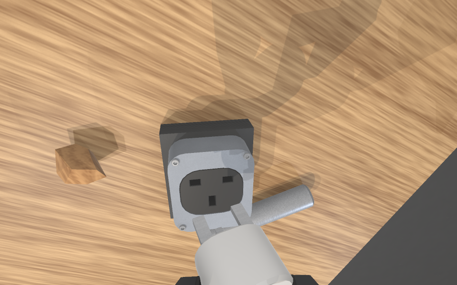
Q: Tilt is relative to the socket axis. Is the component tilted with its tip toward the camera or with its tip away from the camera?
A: It's tilted 8° with its tip toward the camera.

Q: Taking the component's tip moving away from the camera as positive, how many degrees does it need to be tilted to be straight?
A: 8°

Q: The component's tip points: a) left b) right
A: a

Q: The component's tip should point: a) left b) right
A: b

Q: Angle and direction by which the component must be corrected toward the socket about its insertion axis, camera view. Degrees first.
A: 3° clockwise

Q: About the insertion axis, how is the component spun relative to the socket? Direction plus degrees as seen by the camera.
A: CCW 3°

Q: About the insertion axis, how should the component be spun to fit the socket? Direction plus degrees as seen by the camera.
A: CW 3°

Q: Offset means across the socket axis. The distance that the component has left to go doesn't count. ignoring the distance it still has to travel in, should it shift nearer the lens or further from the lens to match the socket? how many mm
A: further from the lens, 2.8 mm

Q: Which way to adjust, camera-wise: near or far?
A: Far.

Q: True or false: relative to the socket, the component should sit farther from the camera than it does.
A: True
